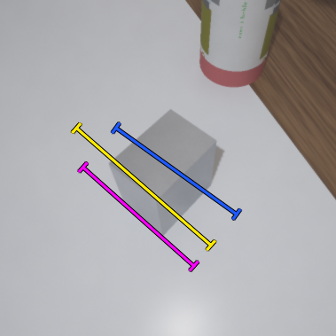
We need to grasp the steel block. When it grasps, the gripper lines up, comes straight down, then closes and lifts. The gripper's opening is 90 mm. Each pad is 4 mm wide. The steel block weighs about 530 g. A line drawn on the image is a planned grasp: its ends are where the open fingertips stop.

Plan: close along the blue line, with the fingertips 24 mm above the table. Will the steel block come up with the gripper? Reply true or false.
true
